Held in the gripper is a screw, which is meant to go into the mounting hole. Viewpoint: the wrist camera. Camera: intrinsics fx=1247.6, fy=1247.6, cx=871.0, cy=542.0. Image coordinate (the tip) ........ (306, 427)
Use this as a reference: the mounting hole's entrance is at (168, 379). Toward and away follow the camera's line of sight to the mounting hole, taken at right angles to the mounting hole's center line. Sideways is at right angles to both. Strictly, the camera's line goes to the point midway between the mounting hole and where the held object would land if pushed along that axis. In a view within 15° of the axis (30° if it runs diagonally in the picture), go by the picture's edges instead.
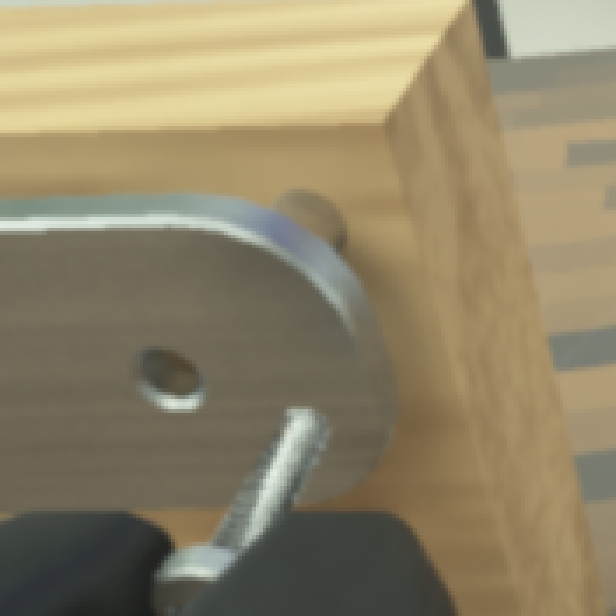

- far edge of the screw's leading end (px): (296, 442)
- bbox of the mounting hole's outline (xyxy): [137, 355, 199, 403]
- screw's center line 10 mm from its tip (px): (249, 532)
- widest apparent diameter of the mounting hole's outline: 65 px
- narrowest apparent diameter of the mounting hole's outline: 43 px
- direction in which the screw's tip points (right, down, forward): [-0.02, -0.65, 0.76]
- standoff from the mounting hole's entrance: 5.5 mm
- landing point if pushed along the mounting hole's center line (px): (334, 377)
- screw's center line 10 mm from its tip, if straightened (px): (249, 532)
